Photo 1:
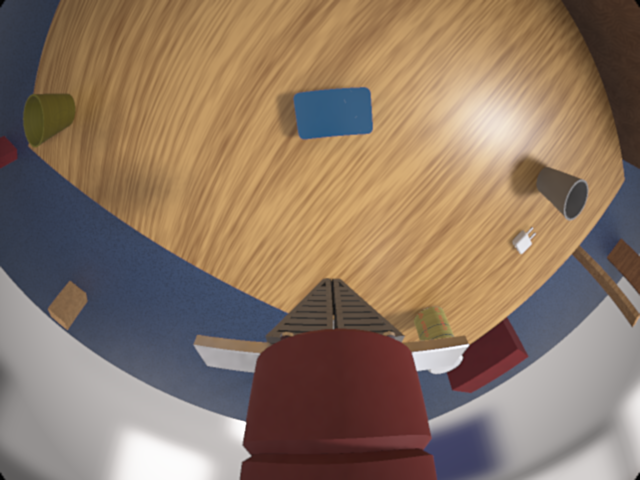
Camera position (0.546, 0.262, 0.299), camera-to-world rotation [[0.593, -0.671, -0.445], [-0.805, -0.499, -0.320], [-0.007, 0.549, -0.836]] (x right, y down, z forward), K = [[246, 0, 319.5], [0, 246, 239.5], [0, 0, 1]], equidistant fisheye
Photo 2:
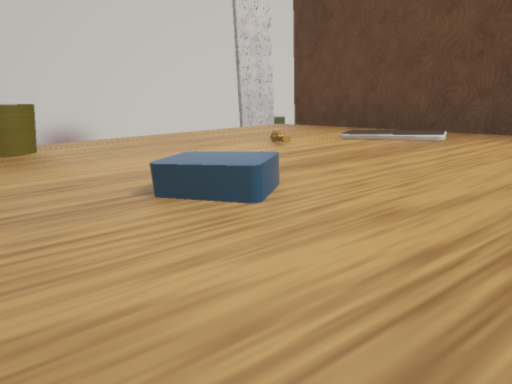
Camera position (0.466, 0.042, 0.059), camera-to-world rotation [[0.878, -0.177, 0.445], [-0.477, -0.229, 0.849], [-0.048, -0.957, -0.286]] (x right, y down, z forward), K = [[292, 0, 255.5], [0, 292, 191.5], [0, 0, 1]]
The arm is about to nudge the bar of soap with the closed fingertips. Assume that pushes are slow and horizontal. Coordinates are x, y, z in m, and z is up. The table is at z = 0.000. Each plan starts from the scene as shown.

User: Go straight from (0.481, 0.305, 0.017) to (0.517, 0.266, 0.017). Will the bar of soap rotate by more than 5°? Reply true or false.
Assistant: false

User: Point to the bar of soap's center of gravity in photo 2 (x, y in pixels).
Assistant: (217, 173)

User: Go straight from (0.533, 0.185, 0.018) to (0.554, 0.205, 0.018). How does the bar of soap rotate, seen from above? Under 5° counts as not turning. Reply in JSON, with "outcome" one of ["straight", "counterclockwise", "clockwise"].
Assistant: {"outcome": "counterclockwise"}

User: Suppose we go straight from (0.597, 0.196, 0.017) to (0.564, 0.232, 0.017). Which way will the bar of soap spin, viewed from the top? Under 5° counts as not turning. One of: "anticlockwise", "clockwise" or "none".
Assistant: anticlockwise

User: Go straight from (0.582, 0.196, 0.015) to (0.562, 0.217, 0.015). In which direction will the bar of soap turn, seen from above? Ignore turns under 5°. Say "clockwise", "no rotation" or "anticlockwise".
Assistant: no rotation

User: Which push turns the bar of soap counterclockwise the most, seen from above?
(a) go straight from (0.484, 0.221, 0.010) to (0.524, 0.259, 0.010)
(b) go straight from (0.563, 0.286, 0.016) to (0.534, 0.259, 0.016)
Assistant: (b)
